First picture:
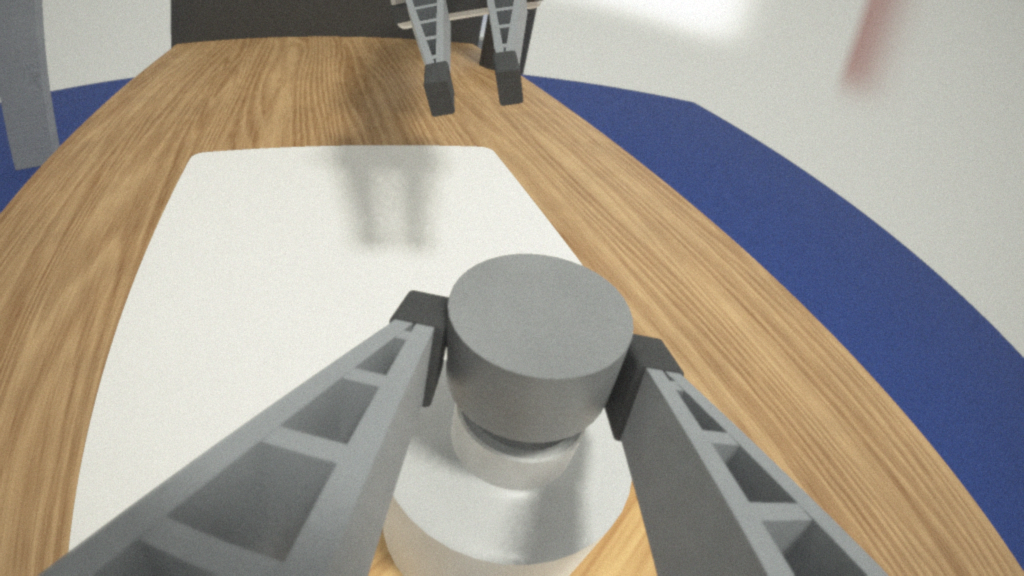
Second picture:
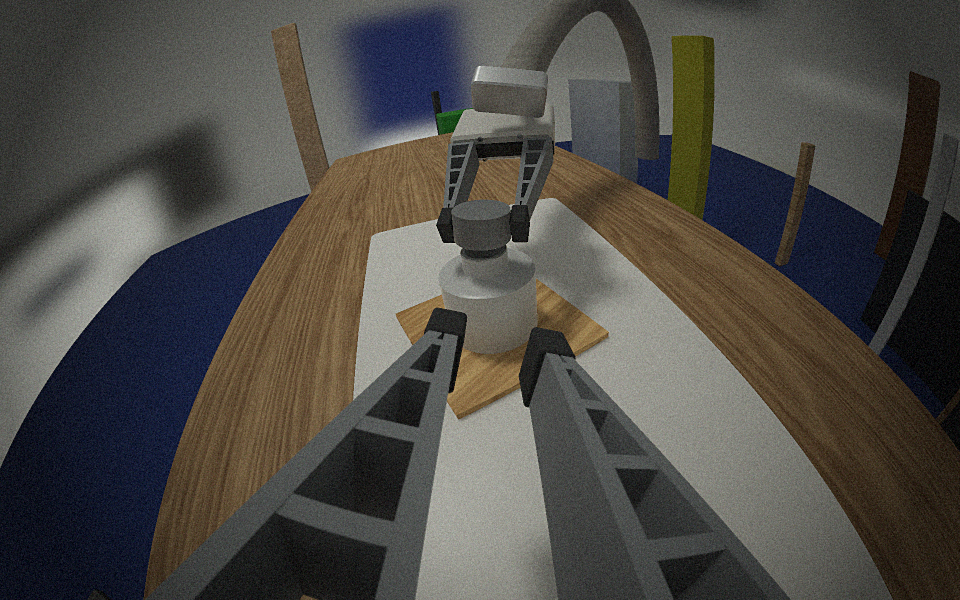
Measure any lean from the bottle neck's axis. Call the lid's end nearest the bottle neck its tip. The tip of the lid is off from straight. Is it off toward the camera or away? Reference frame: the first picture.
away

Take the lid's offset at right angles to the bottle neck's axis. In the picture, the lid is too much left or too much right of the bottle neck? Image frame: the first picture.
Too much left

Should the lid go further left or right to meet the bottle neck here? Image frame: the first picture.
right

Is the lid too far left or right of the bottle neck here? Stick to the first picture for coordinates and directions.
left

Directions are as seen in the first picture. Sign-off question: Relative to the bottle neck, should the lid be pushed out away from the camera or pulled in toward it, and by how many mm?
In toward the camera, 1.3 mm

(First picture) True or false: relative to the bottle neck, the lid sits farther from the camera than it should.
True

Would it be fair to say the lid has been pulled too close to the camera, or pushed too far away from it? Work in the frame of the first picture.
pushed

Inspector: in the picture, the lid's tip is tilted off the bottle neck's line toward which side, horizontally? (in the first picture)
Right

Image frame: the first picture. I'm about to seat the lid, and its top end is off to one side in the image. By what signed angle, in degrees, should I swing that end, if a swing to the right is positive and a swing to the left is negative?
4°

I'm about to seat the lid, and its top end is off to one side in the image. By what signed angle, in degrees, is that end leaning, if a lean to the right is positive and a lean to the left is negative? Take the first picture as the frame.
-4°
